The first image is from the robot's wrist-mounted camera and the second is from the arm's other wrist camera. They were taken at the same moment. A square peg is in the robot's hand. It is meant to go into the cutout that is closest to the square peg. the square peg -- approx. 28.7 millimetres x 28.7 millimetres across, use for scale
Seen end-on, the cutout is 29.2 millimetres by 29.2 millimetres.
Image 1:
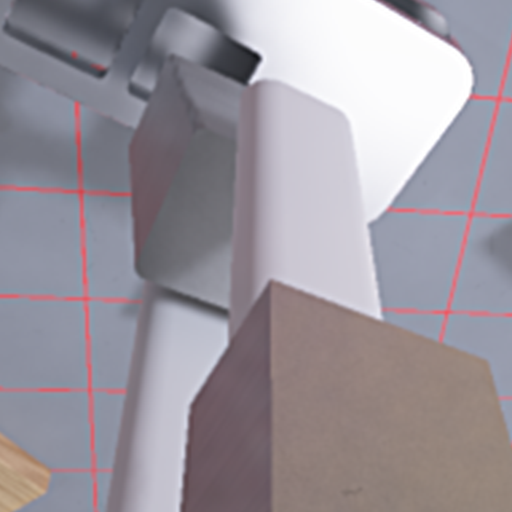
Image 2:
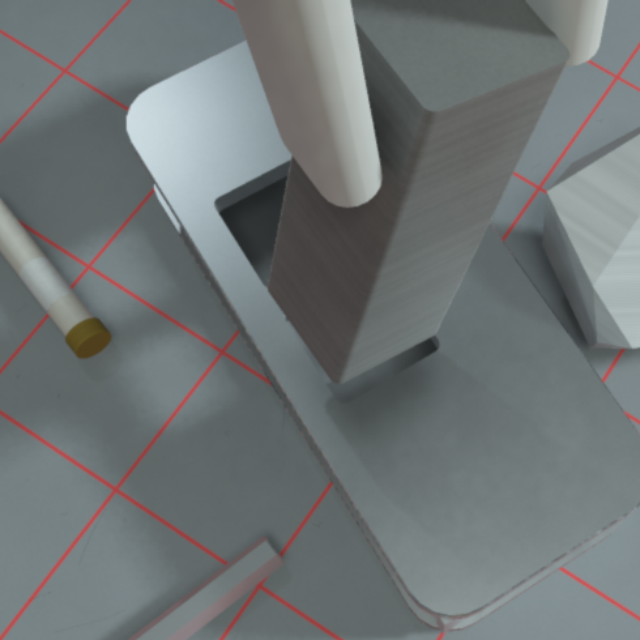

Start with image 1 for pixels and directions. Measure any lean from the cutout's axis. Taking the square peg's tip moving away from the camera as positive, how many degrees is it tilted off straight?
15°
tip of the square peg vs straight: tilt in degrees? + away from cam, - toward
+15°
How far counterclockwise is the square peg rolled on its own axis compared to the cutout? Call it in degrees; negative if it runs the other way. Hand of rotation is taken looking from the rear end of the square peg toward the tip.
3
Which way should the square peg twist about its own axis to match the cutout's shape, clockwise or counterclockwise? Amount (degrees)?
clockwise, 3°
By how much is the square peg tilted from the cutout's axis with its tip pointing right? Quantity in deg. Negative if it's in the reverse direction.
-5
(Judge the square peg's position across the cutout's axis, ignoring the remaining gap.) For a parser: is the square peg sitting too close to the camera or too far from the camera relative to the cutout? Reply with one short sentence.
It is too far from the camera.
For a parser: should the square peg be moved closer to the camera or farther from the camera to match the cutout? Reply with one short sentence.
It should be moved closer to the camera.
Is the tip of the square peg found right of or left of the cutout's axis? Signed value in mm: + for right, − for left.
2
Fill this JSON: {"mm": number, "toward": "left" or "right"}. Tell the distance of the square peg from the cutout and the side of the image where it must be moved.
{"mm": 2, "toward": "left"}
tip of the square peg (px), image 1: (199, 124)
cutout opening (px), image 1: (194, 74)
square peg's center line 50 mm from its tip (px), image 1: (218, 175)
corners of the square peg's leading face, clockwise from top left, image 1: (169, 51), (270, 97), (226, 193), (126, 152)
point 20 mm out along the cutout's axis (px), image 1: (192, 104)
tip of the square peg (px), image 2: (353, 309)
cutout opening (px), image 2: (361, 329)
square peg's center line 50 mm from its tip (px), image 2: (399, 169)
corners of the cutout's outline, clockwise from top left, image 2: (280, 311), (381, 255), (443, 347), (340, 407)
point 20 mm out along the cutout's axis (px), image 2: (356, 297)
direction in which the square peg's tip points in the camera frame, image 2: [-0.27, 0.44, 0.86]
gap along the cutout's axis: 24 mm
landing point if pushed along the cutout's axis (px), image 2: (359, 346)
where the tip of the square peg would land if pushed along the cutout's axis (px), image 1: (201, 87)
